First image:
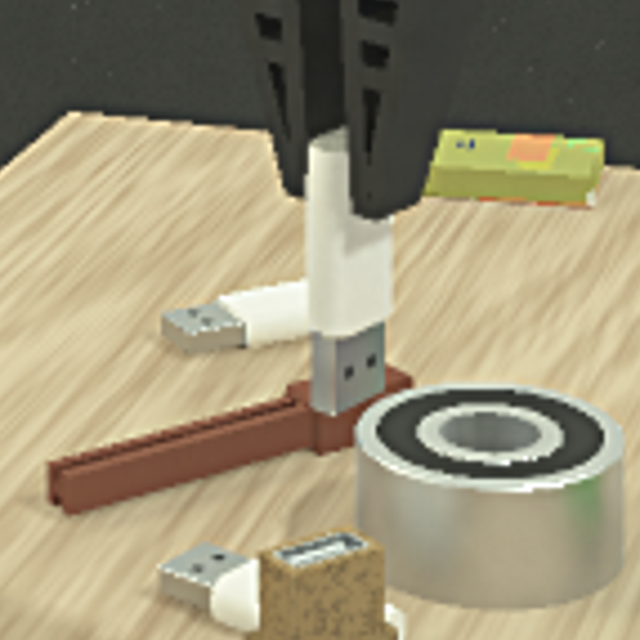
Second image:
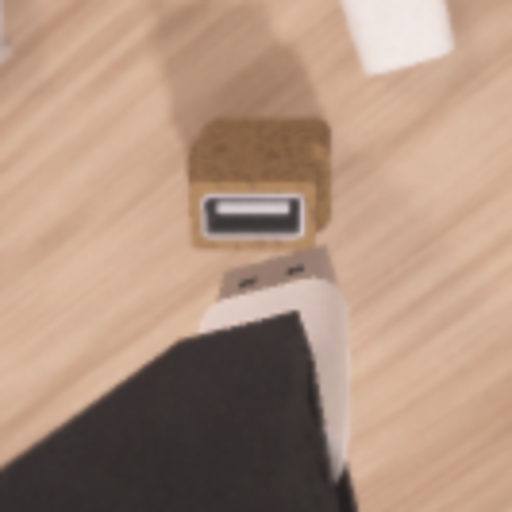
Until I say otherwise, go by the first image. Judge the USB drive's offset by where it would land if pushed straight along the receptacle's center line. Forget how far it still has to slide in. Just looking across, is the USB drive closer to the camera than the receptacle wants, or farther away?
farther away

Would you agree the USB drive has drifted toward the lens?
No

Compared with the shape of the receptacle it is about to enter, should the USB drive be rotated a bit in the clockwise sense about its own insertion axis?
Yes

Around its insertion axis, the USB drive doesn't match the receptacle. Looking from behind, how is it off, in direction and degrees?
Counter-clockwise by 15.7°

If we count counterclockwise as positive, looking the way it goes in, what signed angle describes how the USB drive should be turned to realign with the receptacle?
-15.7°

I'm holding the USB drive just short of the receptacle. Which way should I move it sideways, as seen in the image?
Left.
